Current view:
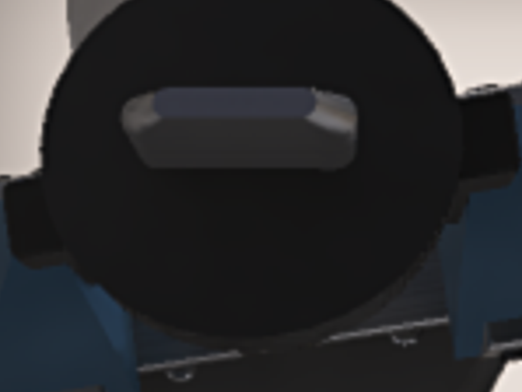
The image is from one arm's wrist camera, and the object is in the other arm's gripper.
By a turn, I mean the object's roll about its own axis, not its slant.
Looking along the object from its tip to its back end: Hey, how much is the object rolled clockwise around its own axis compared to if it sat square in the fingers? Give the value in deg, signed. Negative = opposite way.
11

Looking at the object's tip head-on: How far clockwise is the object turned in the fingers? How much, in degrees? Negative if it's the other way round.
11

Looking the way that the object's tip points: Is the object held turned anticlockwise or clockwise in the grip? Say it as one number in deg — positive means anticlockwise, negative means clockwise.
11

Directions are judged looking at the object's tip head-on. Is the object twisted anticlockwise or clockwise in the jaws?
Clockwise
